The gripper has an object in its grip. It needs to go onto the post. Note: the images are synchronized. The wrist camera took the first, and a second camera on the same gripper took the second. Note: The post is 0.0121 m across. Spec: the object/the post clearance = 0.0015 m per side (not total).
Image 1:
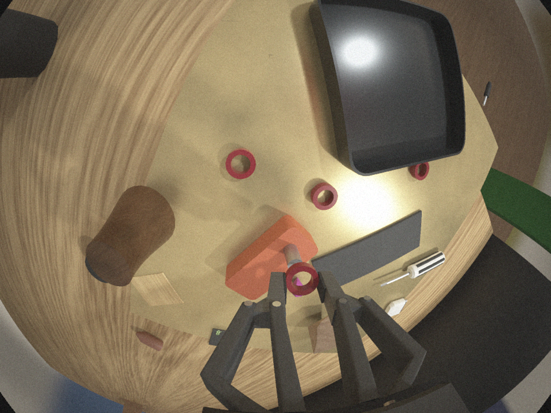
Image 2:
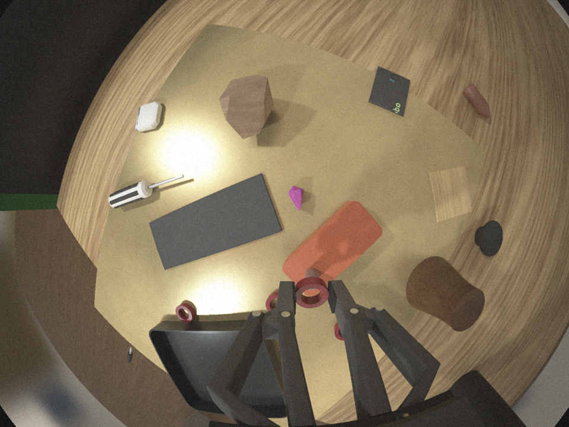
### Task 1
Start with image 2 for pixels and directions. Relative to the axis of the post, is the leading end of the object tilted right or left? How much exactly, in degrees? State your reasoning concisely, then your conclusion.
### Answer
Leading end at (310, 288)
10 mm back along its center line: (312, 298)
If it were straight, that would be at (310, 294)
The difference has a component of 1.5 px right
At about 1.51 px/mm, that's 1.5 / 1.51 = 1.0 mm
Its tail end leans asin(1.0 / 10) = 6° that way, so its leading end points left
Answer: left, 6°
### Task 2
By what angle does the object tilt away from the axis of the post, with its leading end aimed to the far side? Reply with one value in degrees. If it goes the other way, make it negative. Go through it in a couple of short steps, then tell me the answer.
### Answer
If it were straight, the object would be seen about 23° from end-on
It's seen about 42° from end-on
Its tail end leans 42 - 23 = 19° to the far side, so its leading end points to the near side
Answer: -19
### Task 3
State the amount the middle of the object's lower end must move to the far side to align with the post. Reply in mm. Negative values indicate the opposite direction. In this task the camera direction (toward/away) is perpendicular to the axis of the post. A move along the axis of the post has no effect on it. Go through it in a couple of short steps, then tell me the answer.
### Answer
Image 2: leading end at (310, 288), post at (312, 282)
Image 1: leading end at (300, 276), post at (295, 265)
Let g be the gap along the axis, d the offset away from image 2's camera, and s the offset to the right in image 2
s ≈ -1.4 mm
In image 2 it looks 4.5 mm out along the axis: 0.36 g + 0.93 d + 0.01 s = 4.5
In image 1 it looks 9.3 mm out along the axis: 0.68 g - 0.71 d - 0.17 s = 9.3
Solving: g = 13.1 mm, d = -0.2 mm
Answer: 0.2
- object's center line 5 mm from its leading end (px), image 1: (301, 279)
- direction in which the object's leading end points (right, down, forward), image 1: [-0.01, -0.09, 1.00]
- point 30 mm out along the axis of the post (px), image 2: (312, 299)
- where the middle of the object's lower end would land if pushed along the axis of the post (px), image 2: (310, 282)
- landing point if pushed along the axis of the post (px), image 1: (297, 265)
